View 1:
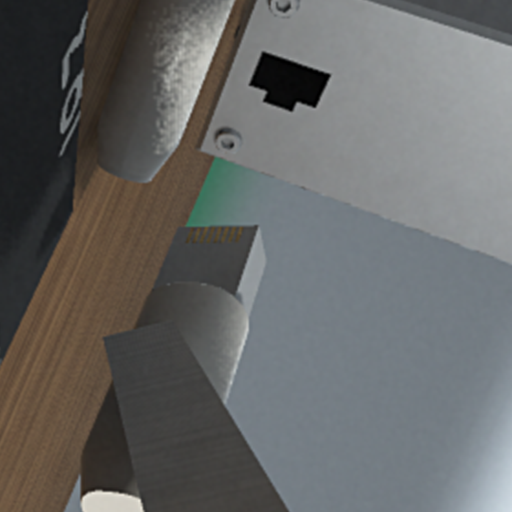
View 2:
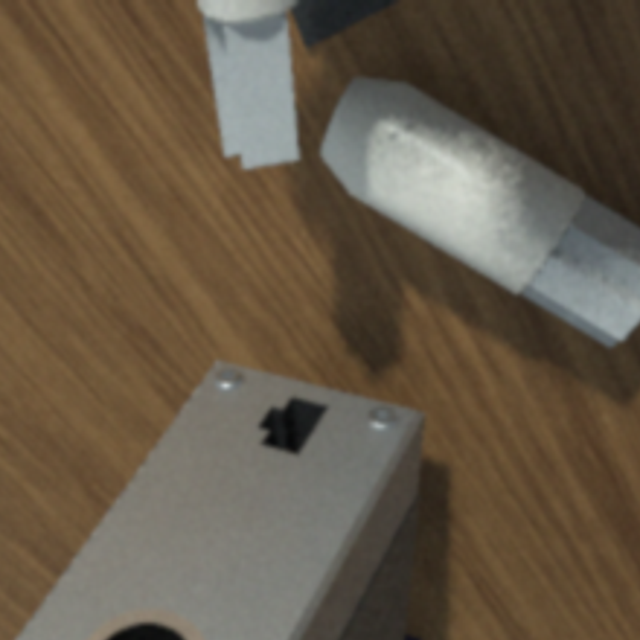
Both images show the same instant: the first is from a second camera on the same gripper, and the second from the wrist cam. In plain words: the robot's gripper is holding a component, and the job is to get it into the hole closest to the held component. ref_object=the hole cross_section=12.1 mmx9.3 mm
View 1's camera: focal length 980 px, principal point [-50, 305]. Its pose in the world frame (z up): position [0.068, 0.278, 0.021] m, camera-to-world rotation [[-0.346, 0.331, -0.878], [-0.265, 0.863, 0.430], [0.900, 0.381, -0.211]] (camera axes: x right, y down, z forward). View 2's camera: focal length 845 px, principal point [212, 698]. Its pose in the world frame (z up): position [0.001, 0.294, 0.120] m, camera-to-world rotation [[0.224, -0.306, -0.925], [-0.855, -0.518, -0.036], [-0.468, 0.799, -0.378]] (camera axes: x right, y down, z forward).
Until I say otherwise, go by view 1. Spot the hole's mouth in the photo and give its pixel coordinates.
[289, 80]
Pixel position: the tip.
[222, 242]
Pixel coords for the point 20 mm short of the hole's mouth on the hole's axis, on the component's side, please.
[263, 142]
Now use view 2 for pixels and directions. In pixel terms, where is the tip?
[269, 138]
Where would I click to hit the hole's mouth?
[294, 425]
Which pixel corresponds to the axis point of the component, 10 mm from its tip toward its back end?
[259, 45]
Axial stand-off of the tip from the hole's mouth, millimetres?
45 mm
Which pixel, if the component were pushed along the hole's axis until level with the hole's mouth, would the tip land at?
[289, 423]
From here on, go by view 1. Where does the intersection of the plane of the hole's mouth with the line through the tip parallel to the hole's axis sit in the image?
[286, 84]
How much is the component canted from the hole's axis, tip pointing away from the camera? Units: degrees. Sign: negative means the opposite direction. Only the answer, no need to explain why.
-2
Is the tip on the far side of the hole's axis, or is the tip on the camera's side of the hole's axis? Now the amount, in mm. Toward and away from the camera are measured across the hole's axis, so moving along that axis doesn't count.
far side, 1 mm
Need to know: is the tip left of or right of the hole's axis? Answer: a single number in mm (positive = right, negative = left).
0
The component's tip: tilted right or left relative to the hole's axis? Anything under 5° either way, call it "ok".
ok
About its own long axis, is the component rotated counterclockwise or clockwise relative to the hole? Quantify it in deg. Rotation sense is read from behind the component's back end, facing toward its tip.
counterclockwise, 28°
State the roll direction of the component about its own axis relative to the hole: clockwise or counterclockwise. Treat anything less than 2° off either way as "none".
counterclockwise
